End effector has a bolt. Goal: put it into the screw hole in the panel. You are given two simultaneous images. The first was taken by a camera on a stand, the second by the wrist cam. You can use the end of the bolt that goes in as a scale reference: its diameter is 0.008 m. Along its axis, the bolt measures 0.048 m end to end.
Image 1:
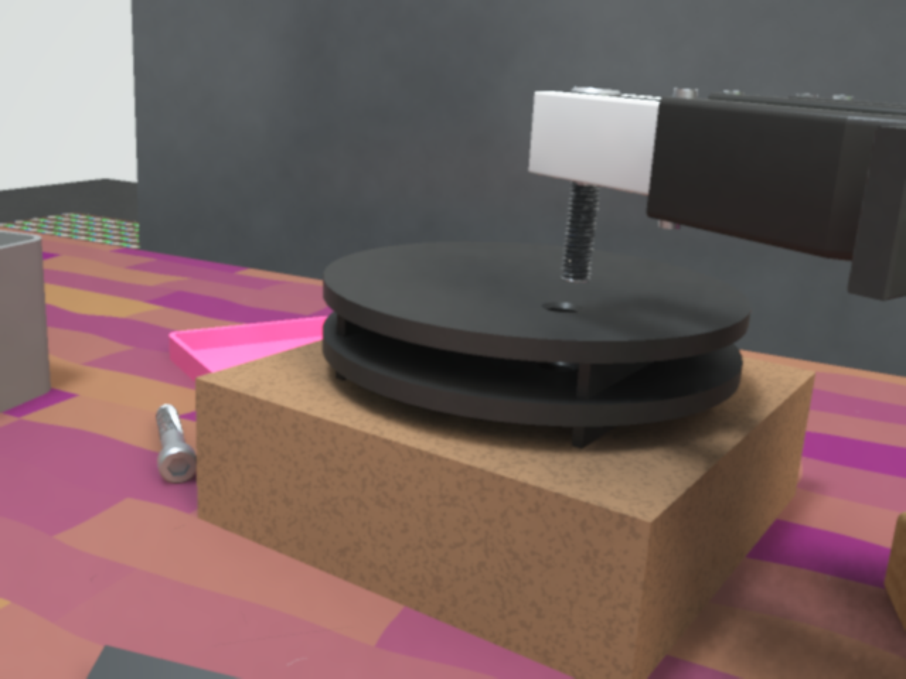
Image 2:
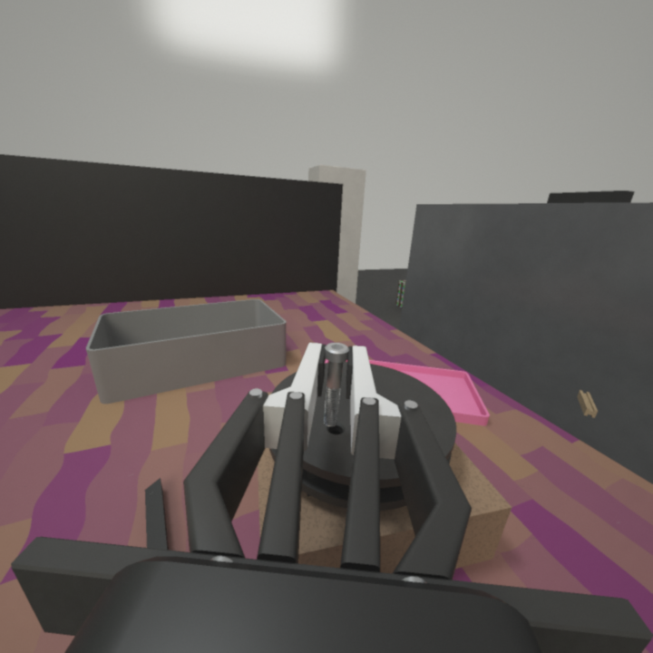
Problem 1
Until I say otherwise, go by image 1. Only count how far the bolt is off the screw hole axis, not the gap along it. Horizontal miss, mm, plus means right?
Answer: 2.7 mm
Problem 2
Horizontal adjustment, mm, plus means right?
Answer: -2.7 mm
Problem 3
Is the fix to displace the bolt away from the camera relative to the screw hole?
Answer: Yes
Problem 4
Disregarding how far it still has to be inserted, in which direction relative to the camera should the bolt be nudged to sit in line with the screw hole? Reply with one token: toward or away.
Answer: away
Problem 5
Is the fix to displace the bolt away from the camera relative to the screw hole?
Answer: Yes
